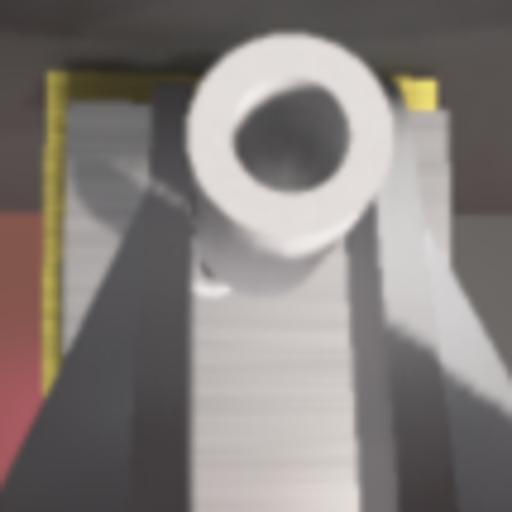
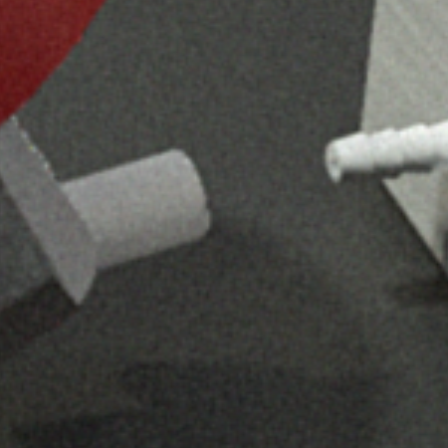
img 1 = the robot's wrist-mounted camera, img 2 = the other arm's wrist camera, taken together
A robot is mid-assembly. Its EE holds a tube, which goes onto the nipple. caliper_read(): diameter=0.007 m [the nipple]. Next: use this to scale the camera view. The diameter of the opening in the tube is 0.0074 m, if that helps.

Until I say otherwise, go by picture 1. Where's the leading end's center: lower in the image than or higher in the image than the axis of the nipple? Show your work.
Leading end at (262, 231), nipple at (215, 264)
Gap along the axis ≈ 19.9 mm
Pushed straight on, it lands at (234, 235)
Its miss has a component of 29.4 px up in the image
Scale that way ≈ 9.11 px/mm
Offset = 29.4 / 9.11 = 3.2 mm
=> higher
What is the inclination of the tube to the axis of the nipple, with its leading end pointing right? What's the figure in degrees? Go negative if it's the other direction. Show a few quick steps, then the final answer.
Leading end at (262, 231)
30 mm back along its center line: (277, 182)
If it were straight, that would be at (325, 224)
The difference has a component of 46.8 px left
At about 13.29 px/mm, that's 46.8 / 13.29 = 3.5 mm
Its rear end leans asin(3.5 / 30) = 7° that way, so its leading end points right
=> 7
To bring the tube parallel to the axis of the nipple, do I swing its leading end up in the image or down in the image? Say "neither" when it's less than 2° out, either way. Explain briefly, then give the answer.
Leading end at (262, 231)
30 mm back along its center line: (277, 182)
If it were straight, that would be at (325, 224)
The difference has a component of 42.4 px up in the image
At about 13.45 px/mm, that's 42.4 / 13.45 = 3.2 mm
Its rear end leans asin(3.2 / 30) = 6° that way, so its leading end points down in the image
=> up
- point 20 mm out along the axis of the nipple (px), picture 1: (240, 265)
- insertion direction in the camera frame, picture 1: [-0.12, 0.20, 0.97]
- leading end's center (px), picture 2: (190, 193)
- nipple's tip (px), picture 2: (333, 162)
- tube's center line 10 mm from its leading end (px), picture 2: (122, 214)
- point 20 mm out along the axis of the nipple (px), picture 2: (194, 181)
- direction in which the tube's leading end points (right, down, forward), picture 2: [0.94, -0.29, 0.19]
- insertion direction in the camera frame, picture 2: [0.98, -0.14, 0.16]
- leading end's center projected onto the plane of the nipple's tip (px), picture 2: (326, 174)
